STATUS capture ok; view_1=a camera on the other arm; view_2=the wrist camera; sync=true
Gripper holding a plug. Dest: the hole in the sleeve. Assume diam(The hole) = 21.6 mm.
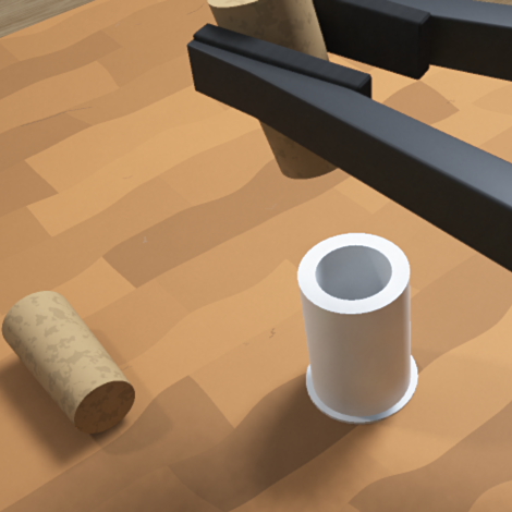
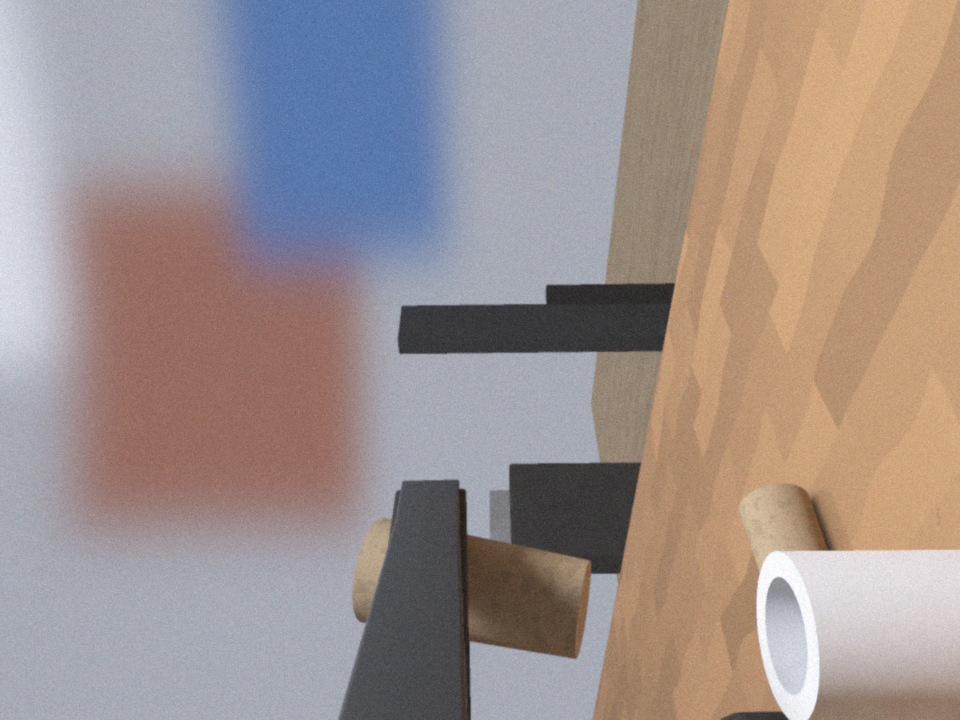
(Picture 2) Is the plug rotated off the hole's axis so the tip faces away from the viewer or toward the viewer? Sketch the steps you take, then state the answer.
If it were straight, the plug would be seen about 84° from end-on
It's seen about 95° from end-on
Its back end leans 95 - 84 = 11° away from the viewer, so its tip points toward the viewer
=> toward
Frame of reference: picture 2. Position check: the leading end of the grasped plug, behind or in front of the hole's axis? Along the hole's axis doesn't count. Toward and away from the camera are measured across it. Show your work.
Picture 2: tip at (583, 609), hole at (784, 634)
Picture 1: tip at (317, 157), hole at (353, 271)
Let g be the gap along the axis, d the offset away from picture 2's camera, and s the offset downward in picture 2
s ≈ -5.1 mm
In picture 2 it looks 37.7 mm out along the axis: 0.94 g + 0.33 d + 0.01 s = 37.7
In picture 1 it looks -7.0 mm across the axis (right is positive): -0.99 d + 0.13 s = -7.0
Solving: g = 37.9 mm, d = 6.4 mm
=> behind
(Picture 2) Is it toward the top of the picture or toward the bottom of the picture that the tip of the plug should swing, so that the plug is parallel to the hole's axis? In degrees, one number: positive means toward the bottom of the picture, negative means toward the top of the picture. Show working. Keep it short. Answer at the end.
Tip at (583, 609)
30 mm back along its center line: (442, 582)
If it were straight, that would be at (435, 610)
The difference has a component of 28.7 px toward the top of the picture
At about 5.03 px/mm, that's 28.7 / 5.03 = 5.7 mm
Its back end leans asin(5.7 / 30) = 11° that way, so its tip points toward the bottom of the picture
=> -11
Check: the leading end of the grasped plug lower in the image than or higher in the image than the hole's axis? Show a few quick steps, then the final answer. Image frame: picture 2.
Tip at (583, 609), hole at (784, 634)
Gap along the axis ≈ 37.7 mm
Pushed straight in, it lands at (770, 607)
Its miss has a component of 27.3 px toward the top of the picture
Scale that way ≈ 5.39 px/mm
Offset = 27.3 / 5.39 = 5.1 mm
=> higher
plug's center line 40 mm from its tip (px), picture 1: (263, 9)
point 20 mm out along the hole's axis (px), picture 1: (349, 218)
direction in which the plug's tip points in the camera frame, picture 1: [0.26, 0.78, 0.58]
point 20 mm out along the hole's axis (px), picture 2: (680, 635)
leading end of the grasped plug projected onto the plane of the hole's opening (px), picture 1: (328, 263)
